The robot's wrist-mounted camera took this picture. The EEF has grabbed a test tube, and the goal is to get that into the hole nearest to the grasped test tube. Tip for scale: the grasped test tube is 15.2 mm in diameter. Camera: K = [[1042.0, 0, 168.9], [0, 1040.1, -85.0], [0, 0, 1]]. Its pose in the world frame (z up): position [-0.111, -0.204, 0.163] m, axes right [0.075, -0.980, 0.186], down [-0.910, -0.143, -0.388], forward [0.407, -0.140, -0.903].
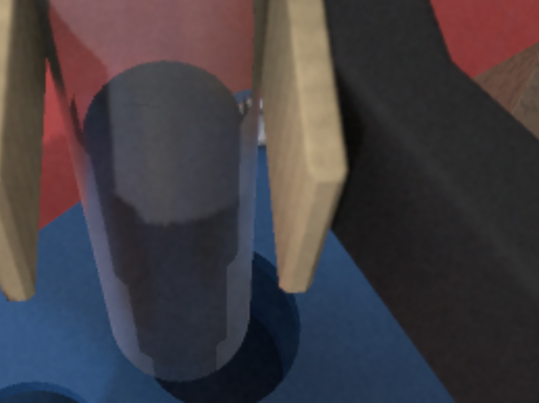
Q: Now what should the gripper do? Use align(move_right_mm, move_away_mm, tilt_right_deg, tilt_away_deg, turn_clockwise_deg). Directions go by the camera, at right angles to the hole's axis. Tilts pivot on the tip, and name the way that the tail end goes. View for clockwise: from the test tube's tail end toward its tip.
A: align(4.3, 0.2, 3, -3, 0)

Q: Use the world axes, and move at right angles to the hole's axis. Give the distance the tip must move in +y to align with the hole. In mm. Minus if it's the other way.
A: -4.2

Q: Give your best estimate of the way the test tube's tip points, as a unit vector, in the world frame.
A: [-0.28, -0.24, -0.93]

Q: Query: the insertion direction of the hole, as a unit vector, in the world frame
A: [-0.23, -0.20, -0.95]

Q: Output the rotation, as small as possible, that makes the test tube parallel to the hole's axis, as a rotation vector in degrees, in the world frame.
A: [3, -3, 0]
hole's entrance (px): [217, 322]
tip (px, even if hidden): [179, 311]
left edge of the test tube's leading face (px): [117, 306]
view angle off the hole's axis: 16°
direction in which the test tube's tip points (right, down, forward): [0.04, 0.65, 0.76]
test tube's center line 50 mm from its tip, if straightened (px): [185, 96]
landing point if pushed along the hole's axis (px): [179, 320]
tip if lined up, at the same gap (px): [218, 313]
